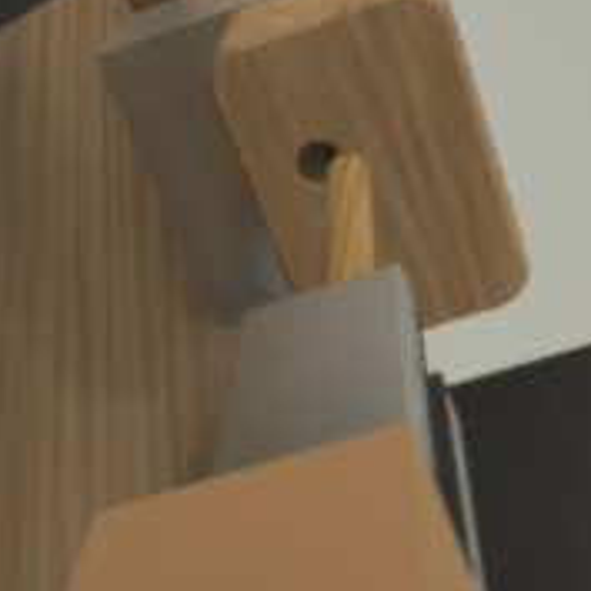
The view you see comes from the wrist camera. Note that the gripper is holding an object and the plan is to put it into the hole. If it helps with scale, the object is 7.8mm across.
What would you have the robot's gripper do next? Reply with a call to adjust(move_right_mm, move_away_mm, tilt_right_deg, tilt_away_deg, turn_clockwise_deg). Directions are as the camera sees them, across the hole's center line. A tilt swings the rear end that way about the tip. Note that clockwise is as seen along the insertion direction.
adjust(-5.2, 1.7, 0, -2, 0)

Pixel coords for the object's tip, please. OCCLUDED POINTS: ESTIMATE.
(348, 173)

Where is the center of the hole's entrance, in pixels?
(319, 164)

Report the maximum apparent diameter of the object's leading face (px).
38

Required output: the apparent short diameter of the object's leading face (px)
35

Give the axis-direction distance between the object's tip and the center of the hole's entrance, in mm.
9

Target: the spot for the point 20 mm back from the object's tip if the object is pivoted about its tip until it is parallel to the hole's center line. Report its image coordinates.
(348, 221)

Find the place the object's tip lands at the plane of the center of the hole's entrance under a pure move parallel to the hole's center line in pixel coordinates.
(348, 156)
